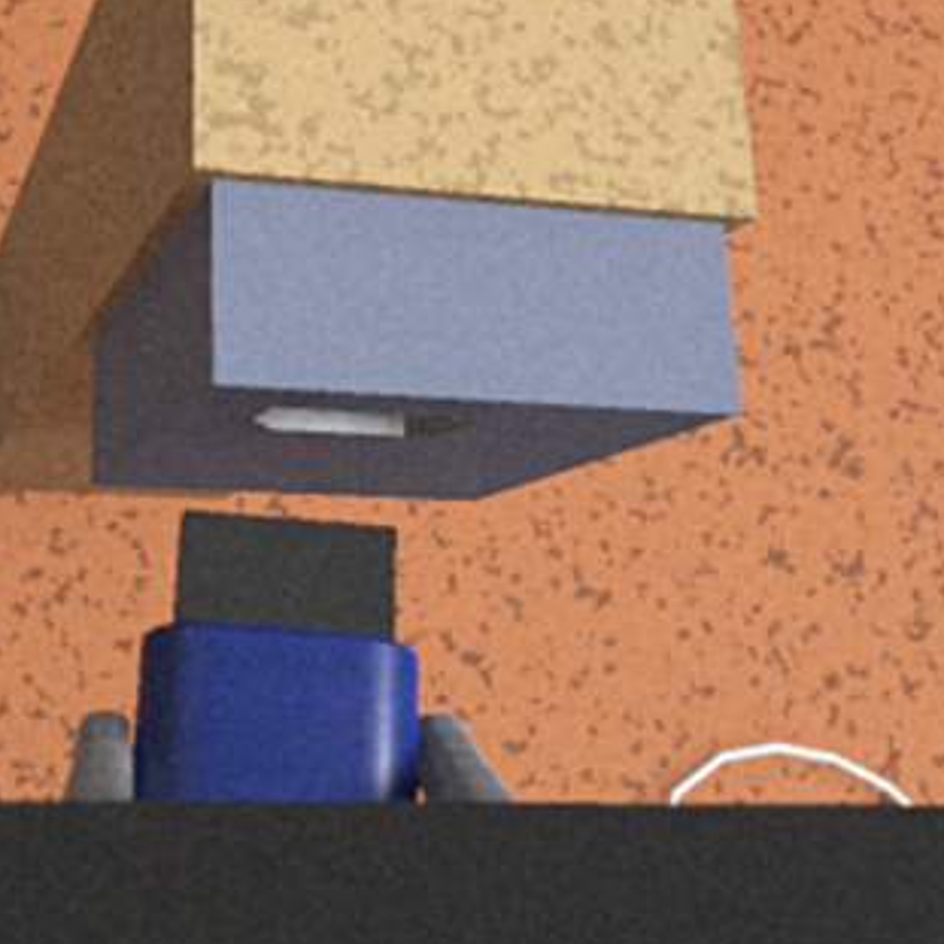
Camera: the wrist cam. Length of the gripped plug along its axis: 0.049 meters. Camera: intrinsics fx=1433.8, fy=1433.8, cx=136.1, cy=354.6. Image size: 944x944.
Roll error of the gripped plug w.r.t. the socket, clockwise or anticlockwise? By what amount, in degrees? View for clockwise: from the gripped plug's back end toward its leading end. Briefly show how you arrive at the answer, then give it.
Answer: Across its leading end, its midline runs from [179, 520] to [387, 537]
Matched to the socket, that would run from [182, 515] to [382, 542]
So it's rolled about 11° anticlockwise
Answer: Anticlockwise, 11°
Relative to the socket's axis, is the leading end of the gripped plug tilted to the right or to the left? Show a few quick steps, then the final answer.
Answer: Leading end at [283, 528]
20 mm back along its center line: [274, 773]
If it were straight, that would be at [288, 775]
The difference has a component of 13.4 px to the left
At about 12.51 px/mm, that's 13.4 / 12.51 = 1.1 mm
Its back end leans asin(1.1 / 20) = 3° that way, so its leading end points to the right
Answer: Right
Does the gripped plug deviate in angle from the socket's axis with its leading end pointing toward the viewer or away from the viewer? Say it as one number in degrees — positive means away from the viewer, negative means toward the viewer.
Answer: +8
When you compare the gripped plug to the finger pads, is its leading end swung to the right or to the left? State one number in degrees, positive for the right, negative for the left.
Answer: +4
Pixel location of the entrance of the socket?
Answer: [355, 422]
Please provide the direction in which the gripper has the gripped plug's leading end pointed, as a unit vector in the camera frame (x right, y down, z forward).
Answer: [0.08, -0.93, 0.37]
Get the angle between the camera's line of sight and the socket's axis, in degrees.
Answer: 78°
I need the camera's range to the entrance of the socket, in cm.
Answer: 12.8 cm
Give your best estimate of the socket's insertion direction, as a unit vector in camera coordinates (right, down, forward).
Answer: [0.01, -0.97, 0.25]
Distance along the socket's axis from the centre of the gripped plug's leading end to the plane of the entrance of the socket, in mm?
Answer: 9.8 mm
